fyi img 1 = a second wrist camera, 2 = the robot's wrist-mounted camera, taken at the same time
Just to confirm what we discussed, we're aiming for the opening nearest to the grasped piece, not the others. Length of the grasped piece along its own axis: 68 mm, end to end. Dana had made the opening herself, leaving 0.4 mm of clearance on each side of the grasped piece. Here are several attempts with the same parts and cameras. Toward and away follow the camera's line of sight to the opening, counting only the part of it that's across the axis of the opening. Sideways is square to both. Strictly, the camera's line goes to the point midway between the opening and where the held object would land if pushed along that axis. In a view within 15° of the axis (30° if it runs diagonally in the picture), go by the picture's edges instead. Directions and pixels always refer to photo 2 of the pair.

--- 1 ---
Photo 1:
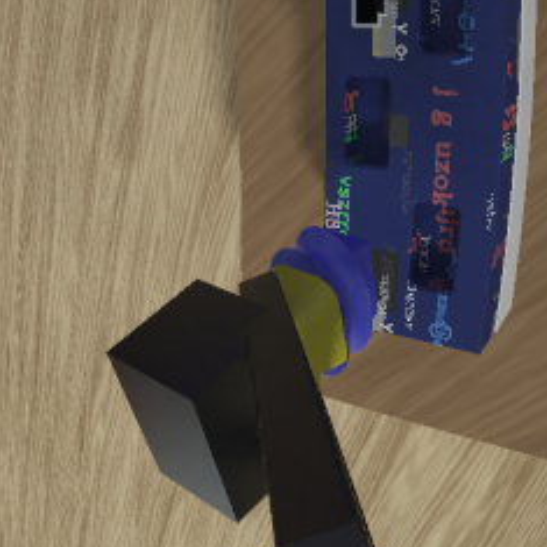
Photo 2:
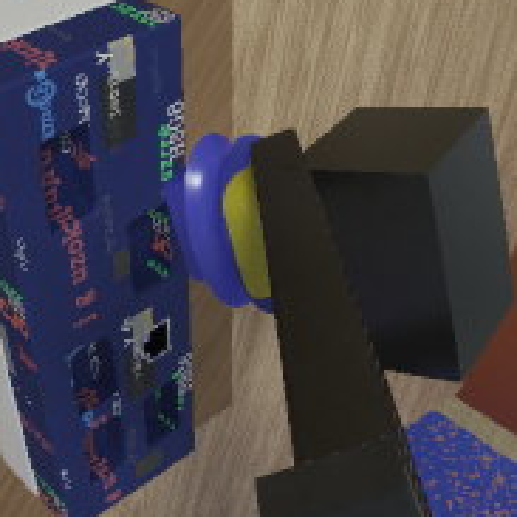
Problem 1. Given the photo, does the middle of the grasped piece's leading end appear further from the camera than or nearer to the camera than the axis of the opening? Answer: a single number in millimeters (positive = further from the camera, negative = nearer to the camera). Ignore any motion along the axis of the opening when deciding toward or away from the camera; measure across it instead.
7.8
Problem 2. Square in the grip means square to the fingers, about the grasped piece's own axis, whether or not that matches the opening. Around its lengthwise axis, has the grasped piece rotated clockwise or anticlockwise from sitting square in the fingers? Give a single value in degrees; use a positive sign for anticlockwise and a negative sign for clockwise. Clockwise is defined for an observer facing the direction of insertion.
-10
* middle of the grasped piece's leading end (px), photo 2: (193, 219)
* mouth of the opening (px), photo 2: (71, 180)
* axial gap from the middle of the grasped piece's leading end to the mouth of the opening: 30.6 mm

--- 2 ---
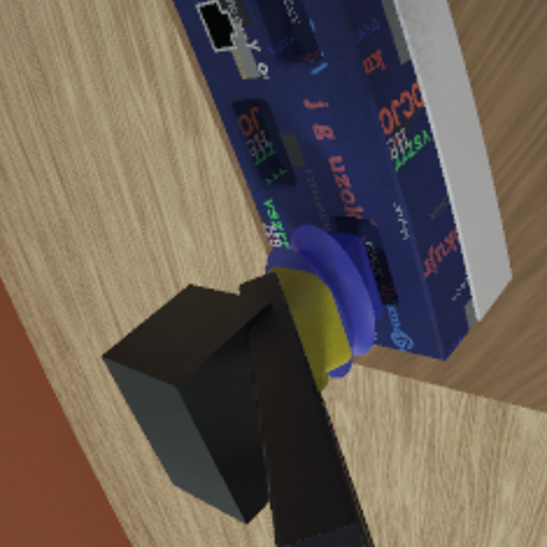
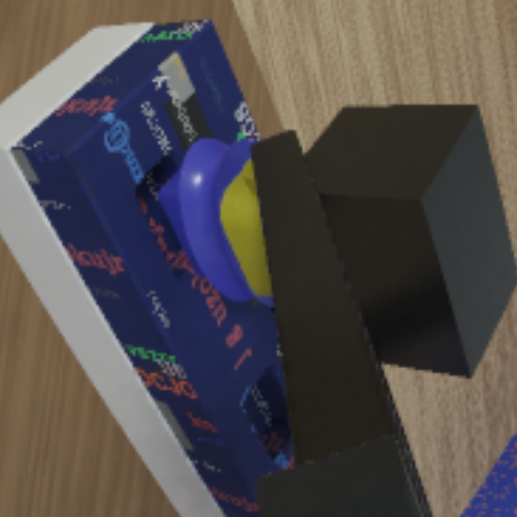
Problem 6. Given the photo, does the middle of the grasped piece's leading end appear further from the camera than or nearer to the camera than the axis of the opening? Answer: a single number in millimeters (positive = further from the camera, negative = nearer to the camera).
0.0
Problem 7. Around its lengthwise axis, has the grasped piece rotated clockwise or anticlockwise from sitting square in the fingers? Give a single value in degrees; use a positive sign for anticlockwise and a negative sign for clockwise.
0
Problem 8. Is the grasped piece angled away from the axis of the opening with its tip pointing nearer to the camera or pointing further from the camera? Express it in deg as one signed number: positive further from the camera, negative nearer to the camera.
0
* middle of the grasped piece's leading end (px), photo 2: (193, 218)
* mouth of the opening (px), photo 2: (176, 217)
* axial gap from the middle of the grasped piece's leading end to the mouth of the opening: 5.0 mm

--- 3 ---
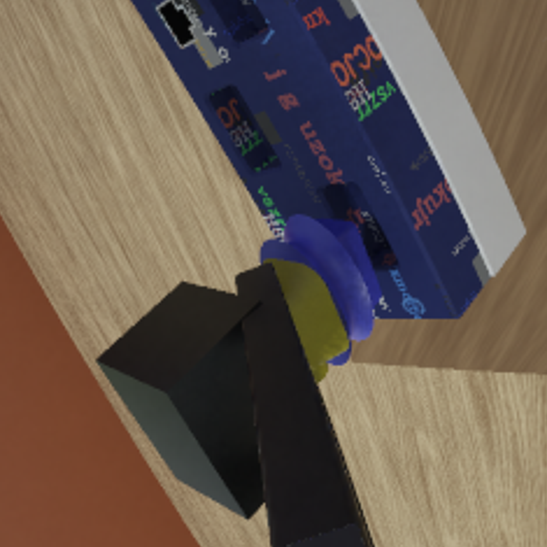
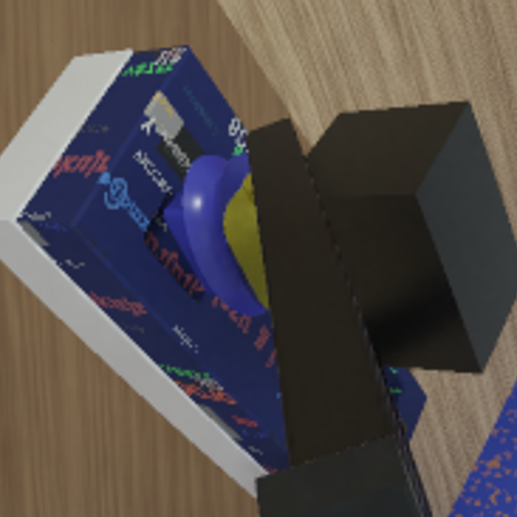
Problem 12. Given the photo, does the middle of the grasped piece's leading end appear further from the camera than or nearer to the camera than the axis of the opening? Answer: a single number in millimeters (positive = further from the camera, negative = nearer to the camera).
-3.7
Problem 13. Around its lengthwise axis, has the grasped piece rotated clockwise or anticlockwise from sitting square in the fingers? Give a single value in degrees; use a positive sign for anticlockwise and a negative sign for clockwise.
0
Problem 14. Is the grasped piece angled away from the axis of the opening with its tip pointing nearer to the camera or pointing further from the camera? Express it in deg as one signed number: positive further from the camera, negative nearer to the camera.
1
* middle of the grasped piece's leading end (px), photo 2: (200, 237)
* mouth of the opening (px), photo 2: (188, 248)
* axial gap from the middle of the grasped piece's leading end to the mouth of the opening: 6.7 mm

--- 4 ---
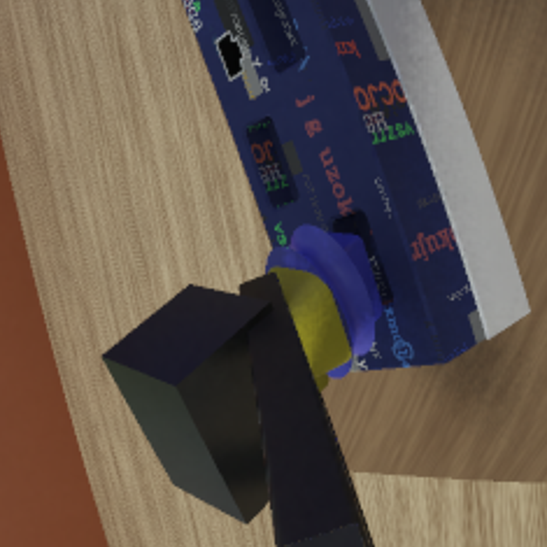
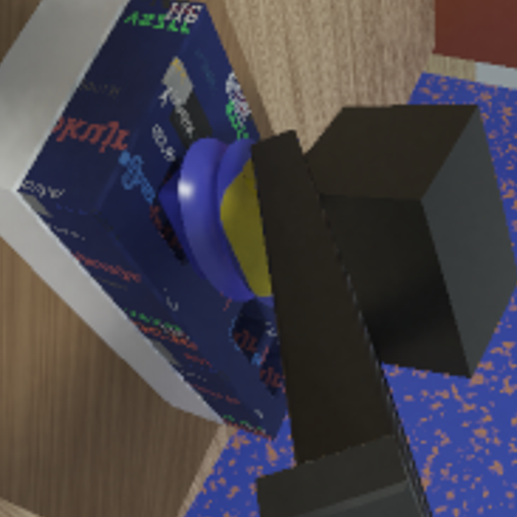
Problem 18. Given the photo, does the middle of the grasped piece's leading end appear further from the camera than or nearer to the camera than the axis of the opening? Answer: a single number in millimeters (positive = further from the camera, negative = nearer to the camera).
-2.0
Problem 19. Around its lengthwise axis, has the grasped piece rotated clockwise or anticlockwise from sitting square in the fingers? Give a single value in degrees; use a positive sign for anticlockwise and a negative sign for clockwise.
0
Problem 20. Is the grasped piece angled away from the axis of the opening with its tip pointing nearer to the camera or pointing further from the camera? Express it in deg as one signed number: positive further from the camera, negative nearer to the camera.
16
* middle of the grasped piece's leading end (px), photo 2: (193, 218)
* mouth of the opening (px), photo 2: (181, 213)
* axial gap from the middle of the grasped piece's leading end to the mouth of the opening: 4.2 mm

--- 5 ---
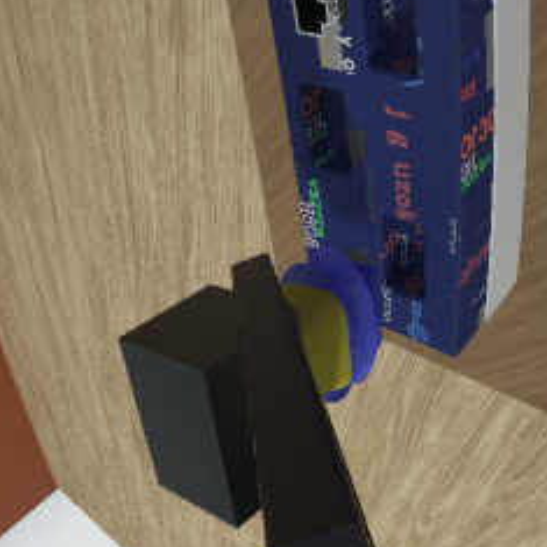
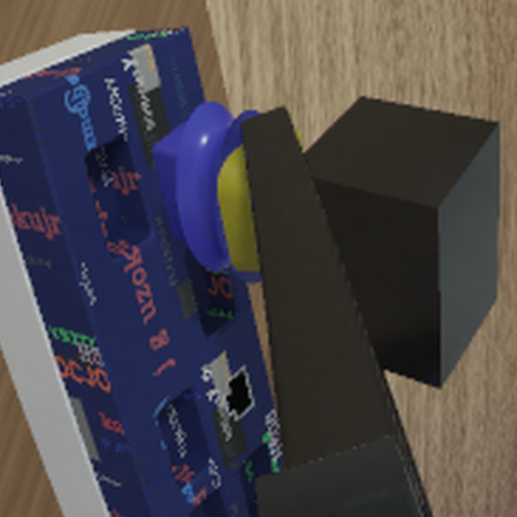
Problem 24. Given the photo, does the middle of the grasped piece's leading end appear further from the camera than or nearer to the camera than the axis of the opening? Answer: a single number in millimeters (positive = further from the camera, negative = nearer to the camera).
0.7
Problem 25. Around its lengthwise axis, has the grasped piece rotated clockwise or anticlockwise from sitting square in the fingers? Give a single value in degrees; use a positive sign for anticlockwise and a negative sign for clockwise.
-5
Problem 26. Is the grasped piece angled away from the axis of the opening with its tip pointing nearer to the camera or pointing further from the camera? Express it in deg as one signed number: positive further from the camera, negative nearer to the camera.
-5
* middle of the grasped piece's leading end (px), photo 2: (180, 179)
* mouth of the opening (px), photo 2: (121, 197)
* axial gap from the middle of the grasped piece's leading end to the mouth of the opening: 17.2 mm

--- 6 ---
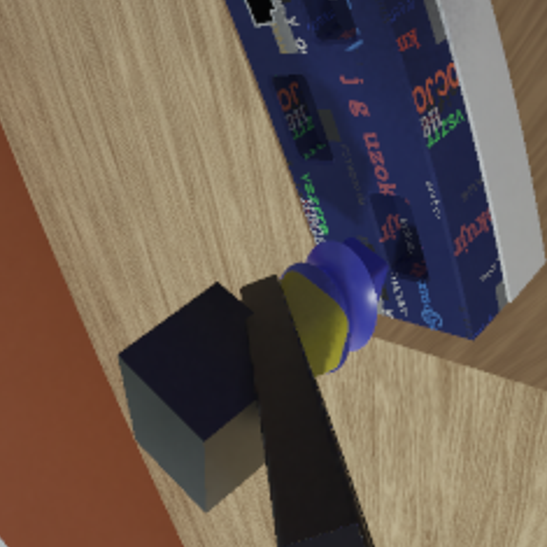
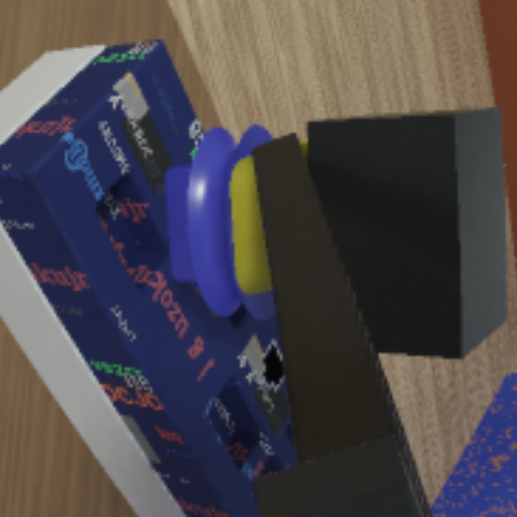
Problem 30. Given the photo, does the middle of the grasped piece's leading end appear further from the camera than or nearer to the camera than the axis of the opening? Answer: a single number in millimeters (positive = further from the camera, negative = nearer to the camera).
-1.4
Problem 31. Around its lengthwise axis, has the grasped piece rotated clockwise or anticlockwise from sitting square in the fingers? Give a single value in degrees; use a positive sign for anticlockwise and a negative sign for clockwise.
-31
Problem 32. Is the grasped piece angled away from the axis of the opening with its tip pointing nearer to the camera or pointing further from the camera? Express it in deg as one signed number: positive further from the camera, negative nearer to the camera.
-1
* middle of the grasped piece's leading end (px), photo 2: (185, 221)
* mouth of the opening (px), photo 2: (136, 232)
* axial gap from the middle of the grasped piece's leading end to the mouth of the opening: 15.4 mm
